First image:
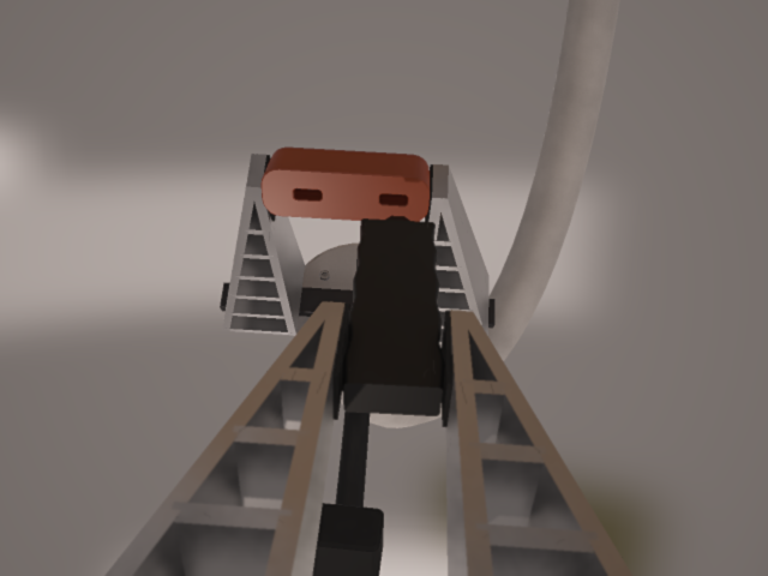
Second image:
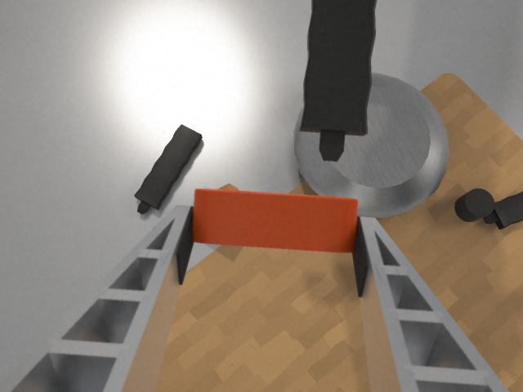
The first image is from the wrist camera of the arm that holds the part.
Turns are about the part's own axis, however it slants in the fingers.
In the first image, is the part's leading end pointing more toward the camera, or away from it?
Away
